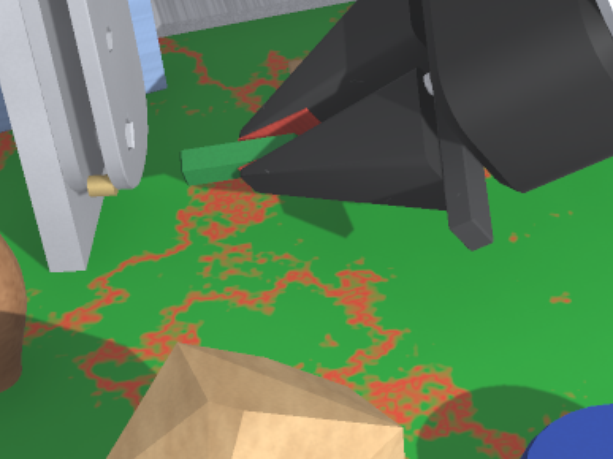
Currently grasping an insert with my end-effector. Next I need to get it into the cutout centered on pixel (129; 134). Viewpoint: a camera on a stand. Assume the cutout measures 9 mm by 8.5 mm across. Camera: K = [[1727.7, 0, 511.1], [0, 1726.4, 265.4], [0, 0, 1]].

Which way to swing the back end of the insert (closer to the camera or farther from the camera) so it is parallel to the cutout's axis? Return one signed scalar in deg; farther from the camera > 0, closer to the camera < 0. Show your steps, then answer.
If it were straight, the insert would be seen about 80° from end-on
It's seen about 76° from end-on
Its back end leans 80 - 76 = 4° closer to the camera, so its leading end points farther from the camera
Answer: 4
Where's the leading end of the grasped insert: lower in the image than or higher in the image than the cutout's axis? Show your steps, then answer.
Leading end at [184, 167], cutout at [129, 134]
Gap along the axis ≈ 11.1 mm
Pushed straight in, it lands at [136, 169]
Its miss has a component of 36.0 px down in the image
Scale that way ≈ 4.3 px/mm
Offset = 36.0 / 4.3 = 8.4 mm
Answer: lower
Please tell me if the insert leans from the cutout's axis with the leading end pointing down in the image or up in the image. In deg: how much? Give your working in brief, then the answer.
Leading end at [184, 167]
10 mm back along its center line: [225, 160]
If it were straight, that would be at [226, 164]
The difference has a component of 3.9 px up in the image
At about 4.27 px/mm, that's 3.9 / 4.27 = 0.9 mm
Its back end leans asin(0.9 / 10) = 5° that way, so its leading end points down in the image
Answer: down, 5°
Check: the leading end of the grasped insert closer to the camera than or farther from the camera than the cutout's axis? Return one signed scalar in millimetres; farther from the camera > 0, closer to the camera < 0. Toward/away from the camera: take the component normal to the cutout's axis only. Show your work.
Leading end at [184, 167], cutout at [129, 134]
Gap along the axis ≈ 11.1 mm
Pushed straight in, it lands at [136, 169]
Its miss has a component of 4.1 px farther from the camera
Scale that way ≈ 0.89 px/mm
Offset = 4.1 / 0.89 = 4.6 mm
Answer: 4.6
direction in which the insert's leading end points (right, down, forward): [-0.99, 0.15, 0.06]
